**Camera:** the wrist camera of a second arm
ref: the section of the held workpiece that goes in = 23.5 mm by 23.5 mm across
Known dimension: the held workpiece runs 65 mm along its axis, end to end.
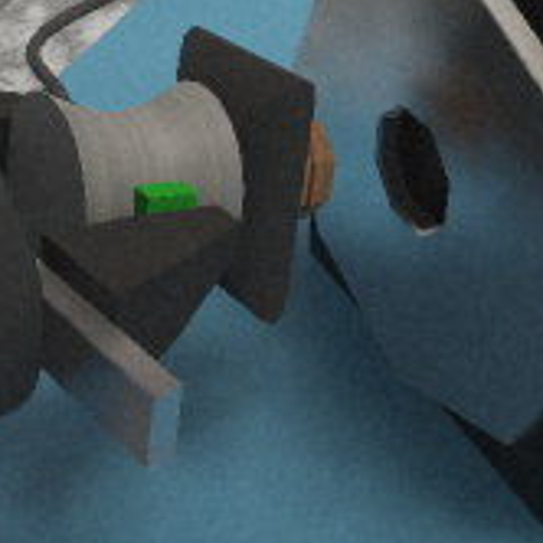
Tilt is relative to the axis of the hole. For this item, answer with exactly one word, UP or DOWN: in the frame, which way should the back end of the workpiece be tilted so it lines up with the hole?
DOWN

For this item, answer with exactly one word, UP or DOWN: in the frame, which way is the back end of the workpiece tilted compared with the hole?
UP

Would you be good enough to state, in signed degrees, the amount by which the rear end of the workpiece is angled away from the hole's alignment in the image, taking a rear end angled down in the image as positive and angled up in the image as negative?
-8°

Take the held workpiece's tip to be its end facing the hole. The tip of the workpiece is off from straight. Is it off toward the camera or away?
away

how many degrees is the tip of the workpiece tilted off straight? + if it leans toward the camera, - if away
-12°

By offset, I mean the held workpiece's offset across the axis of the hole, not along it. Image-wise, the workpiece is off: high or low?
High

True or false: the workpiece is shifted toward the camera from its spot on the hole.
False

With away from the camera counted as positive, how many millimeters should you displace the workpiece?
-16 mm

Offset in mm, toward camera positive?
-16 mm
